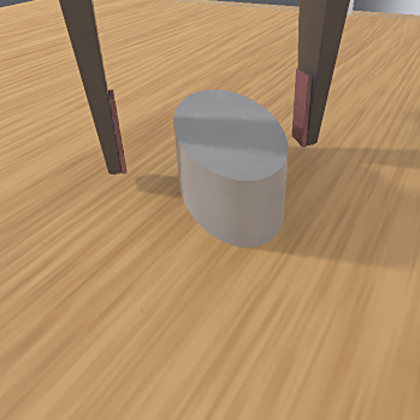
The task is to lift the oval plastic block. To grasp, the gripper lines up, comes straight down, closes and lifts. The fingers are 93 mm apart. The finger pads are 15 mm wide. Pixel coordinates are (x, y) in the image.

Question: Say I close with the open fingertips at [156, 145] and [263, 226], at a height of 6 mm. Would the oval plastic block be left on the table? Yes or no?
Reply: Yes
